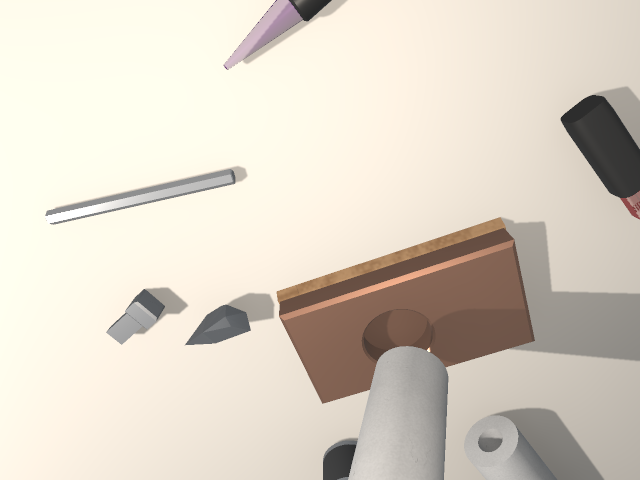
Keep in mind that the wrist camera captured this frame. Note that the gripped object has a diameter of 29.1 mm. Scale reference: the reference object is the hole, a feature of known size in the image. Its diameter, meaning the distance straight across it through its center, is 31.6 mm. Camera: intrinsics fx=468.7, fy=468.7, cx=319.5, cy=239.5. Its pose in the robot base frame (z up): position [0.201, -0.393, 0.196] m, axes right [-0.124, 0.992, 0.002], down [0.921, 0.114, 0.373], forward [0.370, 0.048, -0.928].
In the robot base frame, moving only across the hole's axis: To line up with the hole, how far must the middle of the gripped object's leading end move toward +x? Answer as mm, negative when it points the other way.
2.1

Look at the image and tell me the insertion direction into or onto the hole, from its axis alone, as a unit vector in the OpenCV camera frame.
[-0.03, -0.44, 0.90]

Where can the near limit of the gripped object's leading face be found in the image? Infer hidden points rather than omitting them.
(403, 346)

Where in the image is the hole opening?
(398, 339)

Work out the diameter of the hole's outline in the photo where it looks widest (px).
70 px

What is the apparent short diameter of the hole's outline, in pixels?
55 px

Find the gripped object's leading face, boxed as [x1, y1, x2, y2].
[375, 346, 448, 402]

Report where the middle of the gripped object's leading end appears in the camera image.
(411, 375)

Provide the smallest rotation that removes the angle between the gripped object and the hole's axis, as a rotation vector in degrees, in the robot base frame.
[-17, -3, 1]

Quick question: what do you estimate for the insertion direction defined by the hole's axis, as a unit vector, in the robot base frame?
[-0.07, -0.04, -1.00]

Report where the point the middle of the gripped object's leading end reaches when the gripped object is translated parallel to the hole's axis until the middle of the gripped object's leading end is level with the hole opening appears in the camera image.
(399, 336)

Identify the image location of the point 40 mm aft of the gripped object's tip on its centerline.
(399, 457)

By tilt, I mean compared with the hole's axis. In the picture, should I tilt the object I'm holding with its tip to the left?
Yes

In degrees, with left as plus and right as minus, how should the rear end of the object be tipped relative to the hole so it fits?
-17°
